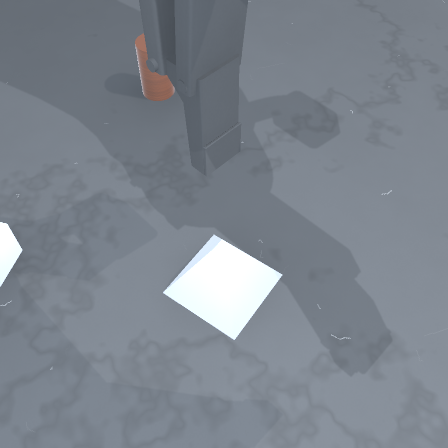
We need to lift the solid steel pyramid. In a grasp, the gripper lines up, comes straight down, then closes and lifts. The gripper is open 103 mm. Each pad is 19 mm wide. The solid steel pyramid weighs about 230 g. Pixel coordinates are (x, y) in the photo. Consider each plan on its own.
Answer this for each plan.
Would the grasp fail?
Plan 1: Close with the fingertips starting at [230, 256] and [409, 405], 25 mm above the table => Yes.
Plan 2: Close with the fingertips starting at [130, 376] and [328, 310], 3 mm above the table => Yes.
